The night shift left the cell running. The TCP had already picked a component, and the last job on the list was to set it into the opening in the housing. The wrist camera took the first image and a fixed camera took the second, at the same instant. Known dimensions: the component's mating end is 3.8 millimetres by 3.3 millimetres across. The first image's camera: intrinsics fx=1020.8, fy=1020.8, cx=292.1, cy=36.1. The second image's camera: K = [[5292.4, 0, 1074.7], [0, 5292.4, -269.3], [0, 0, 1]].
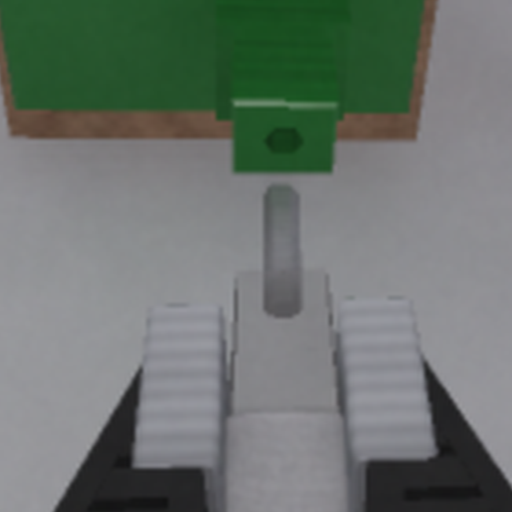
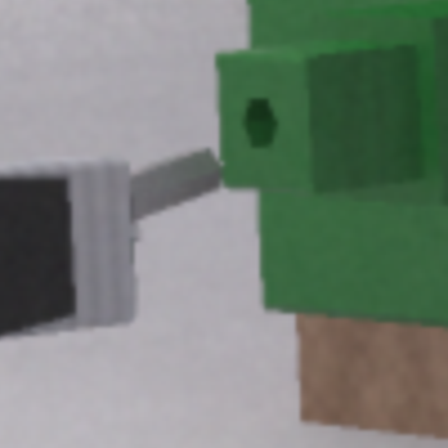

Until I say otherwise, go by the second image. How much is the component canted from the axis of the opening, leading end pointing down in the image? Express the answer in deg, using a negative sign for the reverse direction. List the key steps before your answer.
Leading end at [207, 168]
10 mm back along its center line: [102, 207]
If it were straight, that would be at [99, 182]
The difference has a component of 25.2 px down in the image
At about 13.47 px/mm, that's 25.2 / 13.47 = 1.9 mm
Its rear end leans asin(1.9 / 10) = 11° that way, so its leading end points up in the image
Answer: -11

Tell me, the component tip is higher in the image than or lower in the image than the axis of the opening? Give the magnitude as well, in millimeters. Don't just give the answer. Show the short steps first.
Leading end at [207, 168], opening at [260, 123]
Gap along the axis ≈ 4.8 mm
Pushed straight in, it lands at [258, 161]
Its miss has a component of 37.3 px down in the image
Scale that way ≈ 13.12 px/mm
Offset = 37.3 / 13.12 = 2.8 mm
Answer: lower, 2.8 mm

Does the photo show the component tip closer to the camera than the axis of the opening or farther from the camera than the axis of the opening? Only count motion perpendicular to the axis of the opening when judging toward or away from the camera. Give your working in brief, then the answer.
The second image: leading end at [207, 168], opening at [260, 123]
The first image: leading end at [280, 193], opening at [284, 141]
Let g be the gap along the axis, d the offset away from the second image's camera, and s the offset downward in the second image
s ≈ 2.8 mm
In the second image it looks 4.3 mm out along the axis: 0.8 g + 0.6 d = 4.3
In the first image it looks -0.5 mm across the axis (right is positive): -1.0 d + 0.06 s = -0.5
Solving: g = 4.9 mm, d = 0.7 mm
Answer: farther
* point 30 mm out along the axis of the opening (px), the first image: [292, 389]
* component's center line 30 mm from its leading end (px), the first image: [285, 492]
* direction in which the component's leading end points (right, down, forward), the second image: [0.67, -0.24, 0.71]
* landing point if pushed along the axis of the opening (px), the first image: [279, 160]
